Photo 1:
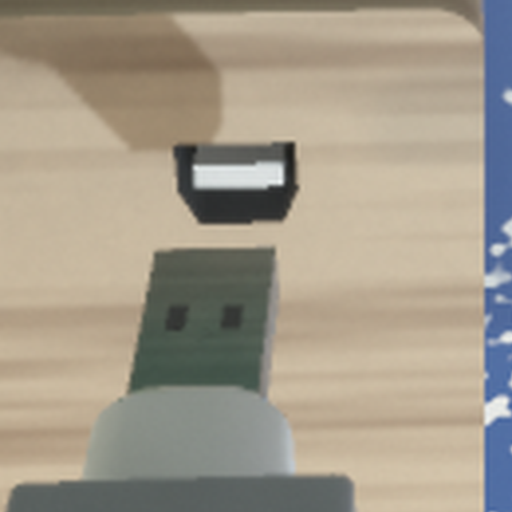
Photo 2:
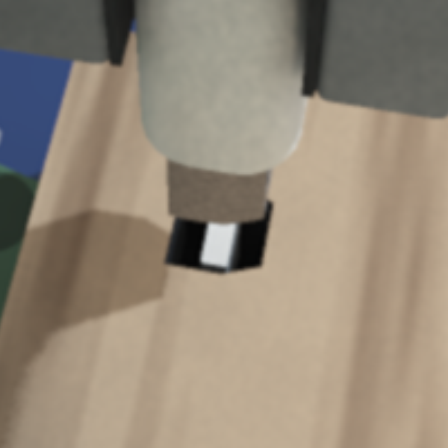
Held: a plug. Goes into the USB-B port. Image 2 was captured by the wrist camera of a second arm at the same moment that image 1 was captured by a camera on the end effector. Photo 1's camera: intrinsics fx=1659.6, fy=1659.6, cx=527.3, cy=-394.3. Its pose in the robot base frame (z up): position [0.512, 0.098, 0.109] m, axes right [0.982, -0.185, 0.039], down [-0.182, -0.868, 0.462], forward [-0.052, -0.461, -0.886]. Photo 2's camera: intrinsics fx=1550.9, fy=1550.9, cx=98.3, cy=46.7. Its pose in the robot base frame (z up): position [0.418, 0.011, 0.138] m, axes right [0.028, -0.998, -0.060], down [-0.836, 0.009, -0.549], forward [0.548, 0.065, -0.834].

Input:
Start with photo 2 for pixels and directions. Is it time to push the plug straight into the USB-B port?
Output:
Yes. It's lined up and straight, so slide it straight in.
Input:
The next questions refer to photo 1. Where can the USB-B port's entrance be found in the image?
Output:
(237, 184)
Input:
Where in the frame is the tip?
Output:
(220, 283)
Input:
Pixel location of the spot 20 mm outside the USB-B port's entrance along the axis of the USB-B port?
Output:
(200, 433)
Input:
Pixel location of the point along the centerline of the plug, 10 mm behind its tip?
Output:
(200, 415)
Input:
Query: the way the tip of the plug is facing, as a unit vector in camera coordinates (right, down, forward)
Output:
[-0.04, -0.47, 0.88]
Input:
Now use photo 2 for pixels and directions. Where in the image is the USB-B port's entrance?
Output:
(220, 226)
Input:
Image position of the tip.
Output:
(223, 180)
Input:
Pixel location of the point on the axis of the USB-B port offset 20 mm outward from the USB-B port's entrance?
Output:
(222, 102)
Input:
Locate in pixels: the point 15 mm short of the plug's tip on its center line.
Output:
(226, 80)
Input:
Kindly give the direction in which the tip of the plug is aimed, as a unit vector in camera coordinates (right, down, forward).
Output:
[0.06, 0.55, 0.83]
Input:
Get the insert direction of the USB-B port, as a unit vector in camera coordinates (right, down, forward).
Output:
[0.06, 0.55, 0.83]
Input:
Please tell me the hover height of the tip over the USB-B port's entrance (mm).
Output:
8.5
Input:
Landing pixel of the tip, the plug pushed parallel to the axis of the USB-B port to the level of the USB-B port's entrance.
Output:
(223, 229)
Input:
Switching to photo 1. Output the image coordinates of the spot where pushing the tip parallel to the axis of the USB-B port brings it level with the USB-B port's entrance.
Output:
(234, 186)
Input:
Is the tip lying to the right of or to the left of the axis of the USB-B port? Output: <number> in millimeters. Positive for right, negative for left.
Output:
-0.2
